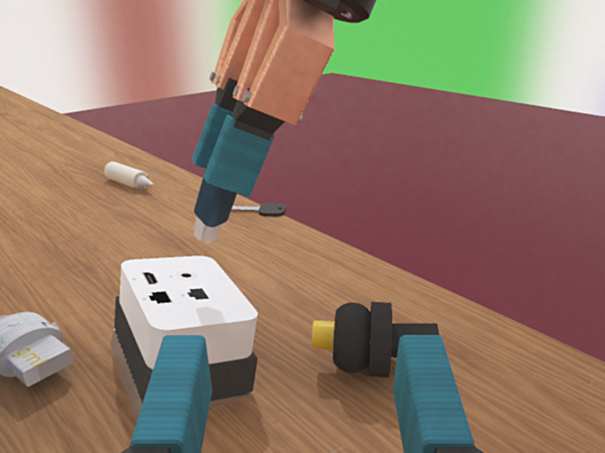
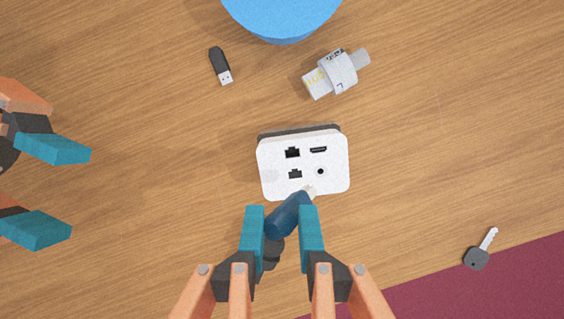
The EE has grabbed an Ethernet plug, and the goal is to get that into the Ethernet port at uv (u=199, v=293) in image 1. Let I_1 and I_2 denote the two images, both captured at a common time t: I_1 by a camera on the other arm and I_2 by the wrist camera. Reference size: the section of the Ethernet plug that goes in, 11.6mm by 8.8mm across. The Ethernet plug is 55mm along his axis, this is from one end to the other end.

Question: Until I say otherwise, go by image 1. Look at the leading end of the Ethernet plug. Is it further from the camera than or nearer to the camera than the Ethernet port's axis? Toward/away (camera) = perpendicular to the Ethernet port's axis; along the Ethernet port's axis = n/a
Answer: further
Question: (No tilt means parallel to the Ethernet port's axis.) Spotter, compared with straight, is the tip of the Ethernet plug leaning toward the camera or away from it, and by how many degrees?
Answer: Away from the camera, 27°
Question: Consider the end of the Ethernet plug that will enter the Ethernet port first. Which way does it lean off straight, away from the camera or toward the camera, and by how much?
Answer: Away from the camera, 27°
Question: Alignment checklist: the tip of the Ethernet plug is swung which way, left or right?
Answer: left
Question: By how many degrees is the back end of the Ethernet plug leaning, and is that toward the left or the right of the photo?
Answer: 8°, toward the right.
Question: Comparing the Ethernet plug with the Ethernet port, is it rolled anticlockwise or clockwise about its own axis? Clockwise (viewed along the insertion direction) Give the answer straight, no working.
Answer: anticlockwise
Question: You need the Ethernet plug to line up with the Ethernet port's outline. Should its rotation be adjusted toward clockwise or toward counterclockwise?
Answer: It should be adjusted toward clockwise.
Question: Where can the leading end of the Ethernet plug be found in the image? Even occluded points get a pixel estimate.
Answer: [204, 234]
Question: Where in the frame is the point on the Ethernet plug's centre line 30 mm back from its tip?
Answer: [217, 194]
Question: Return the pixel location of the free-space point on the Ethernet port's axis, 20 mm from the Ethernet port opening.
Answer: [202, 258]
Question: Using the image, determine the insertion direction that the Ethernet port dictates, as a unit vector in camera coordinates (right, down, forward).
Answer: [-0.16, 0.93, 0.33]
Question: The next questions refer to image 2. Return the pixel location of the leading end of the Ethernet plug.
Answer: [309, 191]
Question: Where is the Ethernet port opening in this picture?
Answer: [295, 174]
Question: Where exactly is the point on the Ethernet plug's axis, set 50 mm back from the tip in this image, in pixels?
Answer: [276, 227]
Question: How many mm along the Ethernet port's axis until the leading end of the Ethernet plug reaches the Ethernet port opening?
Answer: 30.0 mm
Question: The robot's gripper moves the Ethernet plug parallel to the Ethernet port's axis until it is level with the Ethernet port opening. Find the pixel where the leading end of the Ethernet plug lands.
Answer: [305, 176]
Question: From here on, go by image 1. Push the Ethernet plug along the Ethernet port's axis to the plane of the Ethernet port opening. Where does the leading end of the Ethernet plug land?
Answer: [199, 285]
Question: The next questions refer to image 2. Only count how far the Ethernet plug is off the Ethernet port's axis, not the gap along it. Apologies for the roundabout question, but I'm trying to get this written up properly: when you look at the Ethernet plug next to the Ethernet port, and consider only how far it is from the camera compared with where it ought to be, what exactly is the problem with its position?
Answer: It's too far from the camera
